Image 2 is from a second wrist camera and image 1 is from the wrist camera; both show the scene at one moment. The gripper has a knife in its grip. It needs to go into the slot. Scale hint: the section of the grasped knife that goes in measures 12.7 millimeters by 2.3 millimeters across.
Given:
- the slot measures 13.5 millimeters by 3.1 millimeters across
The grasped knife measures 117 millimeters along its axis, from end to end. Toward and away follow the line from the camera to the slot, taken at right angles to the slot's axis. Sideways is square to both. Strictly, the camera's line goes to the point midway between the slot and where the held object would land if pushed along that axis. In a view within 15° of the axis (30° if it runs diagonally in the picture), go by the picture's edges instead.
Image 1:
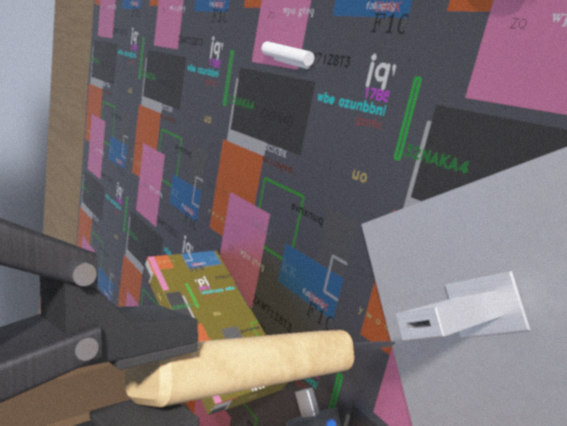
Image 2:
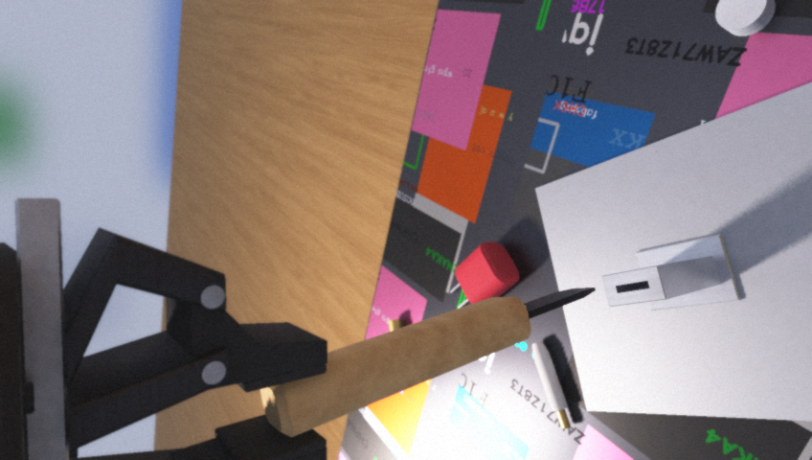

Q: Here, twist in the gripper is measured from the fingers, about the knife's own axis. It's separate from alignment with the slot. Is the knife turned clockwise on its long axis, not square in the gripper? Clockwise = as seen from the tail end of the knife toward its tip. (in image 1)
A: No

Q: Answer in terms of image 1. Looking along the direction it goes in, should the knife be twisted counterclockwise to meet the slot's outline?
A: Yes.

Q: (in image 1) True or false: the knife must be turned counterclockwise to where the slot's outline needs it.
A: True

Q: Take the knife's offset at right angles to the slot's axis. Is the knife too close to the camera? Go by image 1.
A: Yes.

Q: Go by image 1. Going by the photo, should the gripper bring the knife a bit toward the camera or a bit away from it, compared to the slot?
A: A bit away from the camera, 2.4 mm.

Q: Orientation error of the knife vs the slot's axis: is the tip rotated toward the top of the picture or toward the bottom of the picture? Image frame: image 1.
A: Down

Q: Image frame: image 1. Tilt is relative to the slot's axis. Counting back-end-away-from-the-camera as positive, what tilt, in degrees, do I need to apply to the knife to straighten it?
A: 11 degrees
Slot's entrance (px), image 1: [418, 324]
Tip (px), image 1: [384, 343]
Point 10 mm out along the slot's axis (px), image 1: [405, 328]
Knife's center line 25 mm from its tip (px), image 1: [351, 347]
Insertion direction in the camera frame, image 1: [0.78, -0.03, 0.63]
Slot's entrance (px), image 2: [632, 287]
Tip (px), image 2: [584, 289]
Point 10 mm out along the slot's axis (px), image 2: [619, 289]
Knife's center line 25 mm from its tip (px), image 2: [536, 307]
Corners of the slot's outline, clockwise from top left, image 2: [615, 285], [647, 280], [649, 288], [617, 293]
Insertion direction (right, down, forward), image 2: [0.78, -0.03, 0.63]
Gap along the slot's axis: 29.9 mm
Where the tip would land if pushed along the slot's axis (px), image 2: [623, 281]
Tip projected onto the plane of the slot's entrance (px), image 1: [424, 329]

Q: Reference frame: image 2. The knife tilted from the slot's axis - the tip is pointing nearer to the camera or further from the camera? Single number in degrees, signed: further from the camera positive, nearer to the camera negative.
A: -10
